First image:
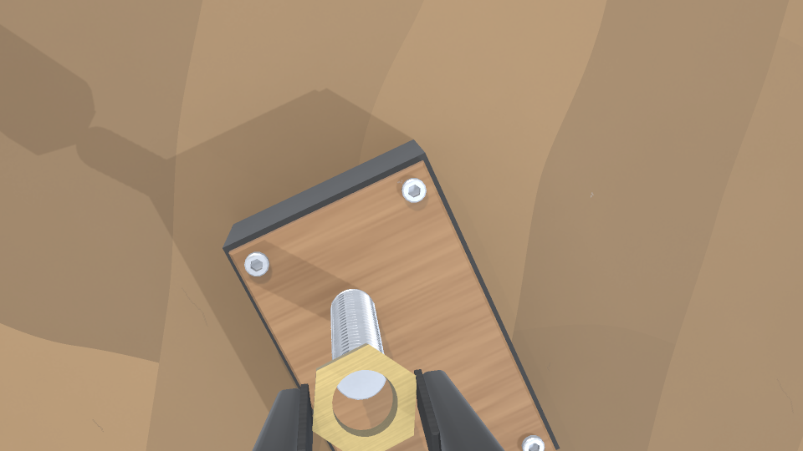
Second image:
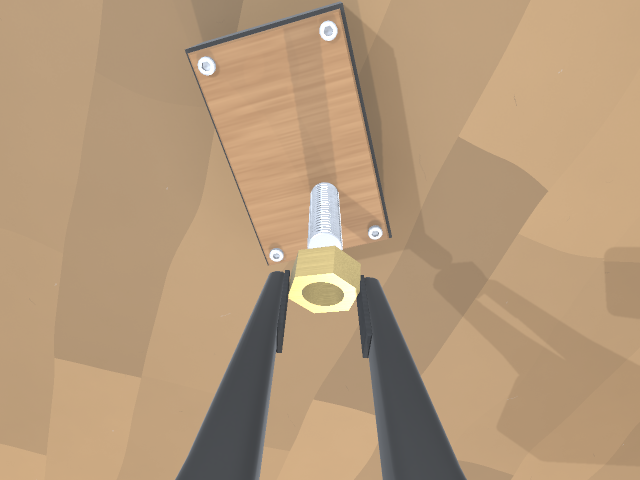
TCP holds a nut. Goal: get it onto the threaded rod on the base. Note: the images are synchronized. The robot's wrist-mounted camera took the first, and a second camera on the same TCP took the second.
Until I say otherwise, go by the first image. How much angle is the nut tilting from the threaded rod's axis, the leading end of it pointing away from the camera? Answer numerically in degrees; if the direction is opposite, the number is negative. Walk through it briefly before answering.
If it were straight, the nut would be seen about 25° from end-on
It's seen about 6° from end-on
Its tail end leans 25 - 6 = 19° towards the camera, so its leading end points away from the camera
=> 19

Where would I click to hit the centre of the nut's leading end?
(362, 398)

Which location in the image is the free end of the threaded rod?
(360, 375)

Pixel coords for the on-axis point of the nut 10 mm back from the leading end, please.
(365, 403)

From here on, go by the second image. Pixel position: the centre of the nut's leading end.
(325, 266)

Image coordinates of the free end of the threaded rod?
(324, 248)

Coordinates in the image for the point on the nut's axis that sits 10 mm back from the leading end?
(322, 293)

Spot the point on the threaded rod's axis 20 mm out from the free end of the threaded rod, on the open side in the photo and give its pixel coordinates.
(325, 283)

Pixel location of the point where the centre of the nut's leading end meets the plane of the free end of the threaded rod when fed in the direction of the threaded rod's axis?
(325, 248)

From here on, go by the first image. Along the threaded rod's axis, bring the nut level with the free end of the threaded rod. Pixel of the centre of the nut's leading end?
(359, 375)

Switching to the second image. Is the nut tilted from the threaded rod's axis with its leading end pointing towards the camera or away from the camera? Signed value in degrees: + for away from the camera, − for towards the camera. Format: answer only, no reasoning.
-20

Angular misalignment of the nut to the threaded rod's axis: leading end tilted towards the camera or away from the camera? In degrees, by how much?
20 degrees towards
